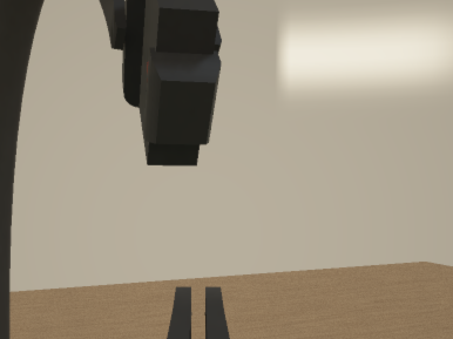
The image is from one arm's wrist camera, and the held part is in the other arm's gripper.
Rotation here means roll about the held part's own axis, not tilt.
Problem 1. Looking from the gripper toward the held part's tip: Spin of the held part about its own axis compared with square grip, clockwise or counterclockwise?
clockwise
